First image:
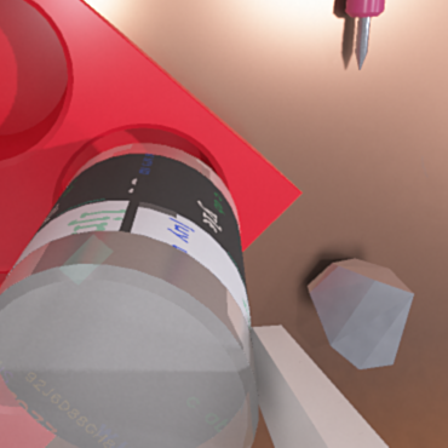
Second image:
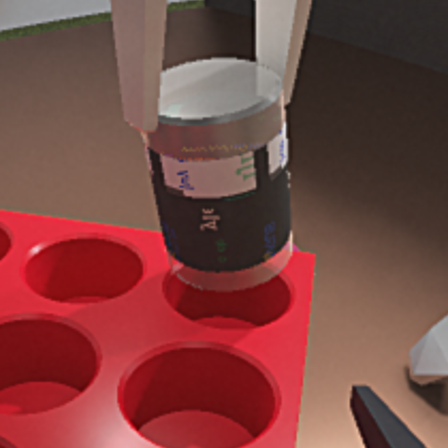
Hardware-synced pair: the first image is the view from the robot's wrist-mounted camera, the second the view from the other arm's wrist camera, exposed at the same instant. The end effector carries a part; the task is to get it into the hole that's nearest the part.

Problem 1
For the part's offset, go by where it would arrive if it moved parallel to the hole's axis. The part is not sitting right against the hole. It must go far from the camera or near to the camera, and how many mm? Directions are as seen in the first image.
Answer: Far from the camera, by 1.8 mm.
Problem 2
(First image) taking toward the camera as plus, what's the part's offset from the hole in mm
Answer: +1.8 mm
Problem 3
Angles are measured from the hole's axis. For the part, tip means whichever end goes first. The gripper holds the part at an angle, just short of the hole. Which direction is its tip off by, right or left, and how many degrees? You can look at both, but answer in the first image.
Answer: Right, 12 degrees
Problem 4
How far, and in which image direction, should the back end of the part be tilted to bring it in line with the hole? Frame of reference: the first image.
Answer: 12° to the right
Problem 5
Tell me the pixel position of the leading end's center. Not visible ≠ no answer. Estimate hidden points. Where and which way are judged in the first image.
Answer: (146, 227)
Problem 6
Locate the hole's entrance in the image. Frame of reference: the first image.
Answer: (140, 210)
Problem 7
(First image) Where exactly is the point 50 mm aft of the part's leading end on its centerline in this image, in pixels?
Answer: (125, 312)
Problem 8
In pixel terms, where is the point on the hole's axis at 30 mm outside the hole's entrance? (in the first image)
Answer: (150, 247)
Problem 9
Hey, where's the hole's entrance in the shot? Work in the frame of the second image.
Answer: (229, 287)
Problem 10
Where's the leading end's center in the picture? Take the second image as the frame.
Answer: (229, 251)
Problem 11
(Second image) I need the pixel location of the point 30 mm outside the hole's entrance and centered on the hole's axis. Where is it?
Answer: (234, 231)
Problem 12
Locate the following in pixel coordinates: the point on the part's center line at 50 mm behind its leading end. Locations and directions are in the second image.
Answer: (217, 156)
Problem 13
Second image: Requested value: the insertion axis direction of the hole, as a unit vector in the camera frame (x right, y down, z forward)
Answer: [-0.02, 0.86, 0.51]
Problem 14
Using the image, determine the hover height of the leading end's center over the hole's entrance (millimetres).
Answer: 18.8 mm
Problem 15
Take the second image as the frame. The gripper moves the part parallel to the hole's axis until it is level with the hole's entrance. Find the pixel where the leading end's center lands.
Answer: (226, 285)
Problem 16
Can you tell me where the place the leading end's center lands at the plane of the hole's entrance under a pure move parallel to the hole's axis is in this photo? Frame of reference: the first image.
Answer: (140, 205)
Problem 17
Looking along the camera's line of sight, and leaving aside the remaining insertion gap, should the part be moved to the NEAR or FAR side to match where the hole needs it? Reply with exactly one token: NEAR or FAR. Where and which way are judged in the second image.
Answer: NEAR
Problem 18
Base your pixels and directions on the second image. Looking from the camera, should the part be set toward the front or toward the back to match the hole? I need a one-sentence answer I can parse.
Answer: It should be set toward the front.
